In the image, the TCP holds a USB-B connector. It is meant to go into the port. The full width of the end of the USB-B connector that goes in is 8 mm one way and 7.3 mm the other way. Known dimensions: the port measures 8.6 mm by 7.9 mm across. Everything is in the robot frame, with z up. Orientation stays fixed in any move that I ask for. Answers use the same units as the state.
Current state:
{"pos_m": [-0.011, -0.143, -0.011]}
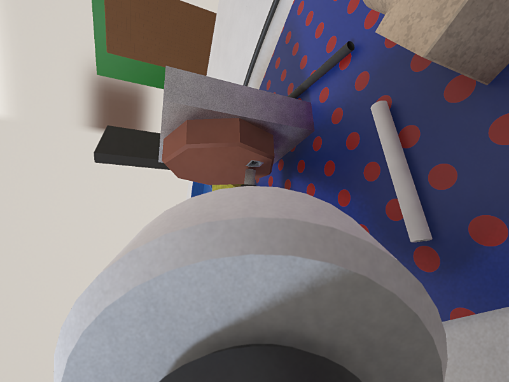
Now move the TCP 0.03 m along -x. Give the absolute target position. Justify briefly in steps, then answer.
Now at [-0.011, -0.143, -0.011]
Move by [-0.030, 0.000, 0.000]
x: -0.011 - 0.030 = -0.041
y: -0.143 + 0.000 = -0.143
z: -0.011 + 0.000 = -0.011
Answer: [-0.041, -0.143, -0.011]
